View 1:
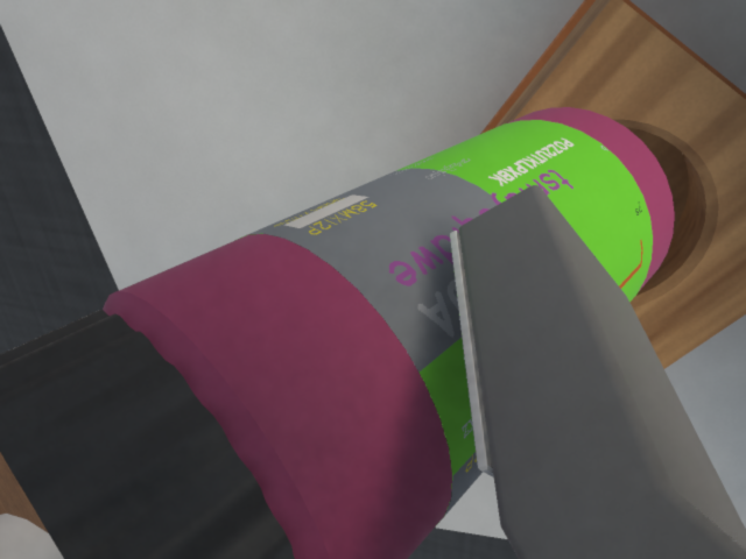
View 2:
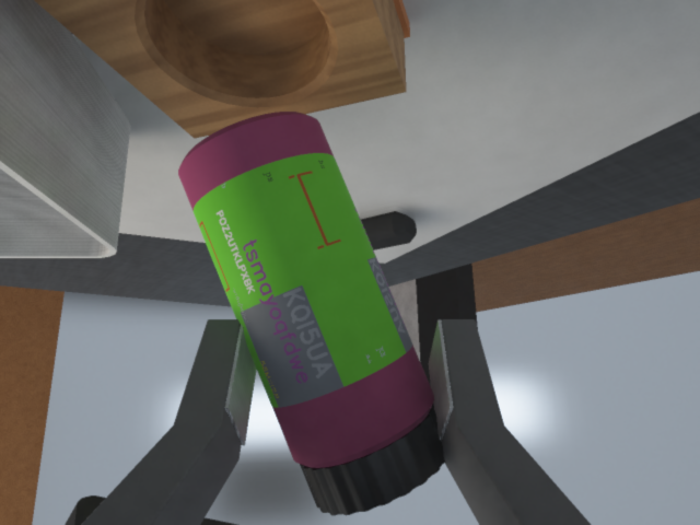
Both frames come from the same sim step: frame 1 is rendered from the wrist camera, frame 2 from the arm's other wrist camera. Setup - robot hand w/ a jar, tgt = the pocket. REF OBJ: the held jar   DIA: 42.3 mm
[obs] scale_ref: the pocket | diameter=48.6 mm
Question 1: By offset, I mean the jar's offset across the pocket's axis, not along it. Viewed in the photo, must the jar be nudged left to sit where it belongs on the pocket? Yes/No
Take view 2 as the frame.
Yes
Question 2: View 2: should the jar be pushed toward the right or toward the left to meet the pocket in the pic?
toward the left
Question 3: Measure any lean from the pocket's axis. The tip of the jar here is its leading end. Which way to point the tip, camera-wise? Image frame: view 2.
Away from the camera.
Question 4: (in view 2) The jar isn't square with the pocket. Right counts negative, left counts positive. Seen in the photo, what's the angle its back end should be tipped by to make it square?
26°
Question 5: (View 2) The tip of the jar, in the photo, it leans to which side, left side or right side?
left
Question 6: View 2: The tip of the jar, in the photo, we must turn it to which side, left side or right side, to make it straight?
right
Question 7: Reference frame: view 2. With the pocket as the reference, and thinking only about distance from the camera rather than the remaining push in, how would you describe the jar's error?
Further from the camera than the target
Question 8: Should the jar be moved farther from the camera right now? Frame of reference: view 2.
No
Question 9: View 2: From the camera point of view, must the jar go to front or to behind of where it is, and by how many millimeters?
To front, 15.2 mm
